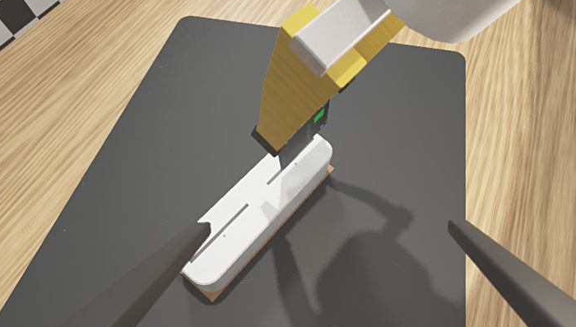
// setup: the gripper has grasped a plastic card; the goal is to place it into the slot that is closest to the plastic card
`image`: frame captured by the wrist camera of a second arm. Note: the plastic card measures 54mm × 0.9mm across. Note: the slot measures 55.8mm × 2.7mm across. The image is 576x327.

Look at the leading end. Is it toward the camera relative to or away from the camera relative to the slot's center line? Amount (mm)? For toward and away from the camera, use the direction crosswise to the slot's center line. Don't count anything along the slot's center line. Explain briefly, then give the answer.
Leading end at (304, 146), slot at (291, 160)
Gap along the axis ≈ 12.3 mm
Pushed straight in, it lands at (303, 153)
Its miss has a component of 8.5 px away from the camera
Scale that way ≈ 1.12 px/mm
Offset = 8.5 / 1.12 = 7.6 mm
So: Away, 7.6 mm
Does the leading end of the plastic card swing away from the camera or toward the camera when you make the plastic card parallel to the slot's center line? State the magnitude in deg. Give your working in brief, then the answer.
Leading end at (304, 146)
30 mm back along its center line: (304, 129)
If it were straight, that would be at (308, 125)
The difference has a component of 4.9 px toward the camera
At about 1.22 px/mm, that's 4.9 / 1.22 = 4.0 mm
Its rear end leans asin(4.0 / 30) = 8° that way, so its leading end points away from the camera
So: Toward, 8°
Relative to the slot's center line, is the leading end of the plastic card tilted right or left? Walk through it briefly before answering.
Leading end at (304, 146)
30 mm back along its center line: (304, 129)
If it were straight, that would be at (308, 125)
The difference has a component of 3.3 px left
At about 1.44 px/mm, that's 3.3 / 1.44 = 2.3 mm
Its rear end leans asin(2.3 / 30) = 4° that way, so its leading end points right
So: Right
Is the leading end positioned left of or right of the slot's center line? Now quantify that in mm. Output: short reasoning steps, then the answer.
Leading end at (304, 146), slot at (291, 160)
Gap along the axis ≈ 12.3 mm
Pushed straight in, it lands at (303, 153)
Its miss has a component of 10.9 px right
Scale that way ≈ 1.26 px/mm
Offset = 10.9 / 1.26 = 8.7 mm
So: Right, 8.7 mm
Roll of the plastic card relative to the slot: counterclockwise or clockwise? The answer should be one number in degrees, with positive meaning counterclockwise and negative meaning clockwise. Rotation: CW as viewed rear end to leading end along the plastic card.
0
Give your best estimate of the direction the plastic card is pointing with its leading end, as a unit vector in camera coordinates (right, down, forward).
[-0.05, 0.31, 0.95]
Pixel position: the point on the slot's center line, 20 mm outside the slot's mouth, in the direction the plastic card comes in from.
(292, 148)
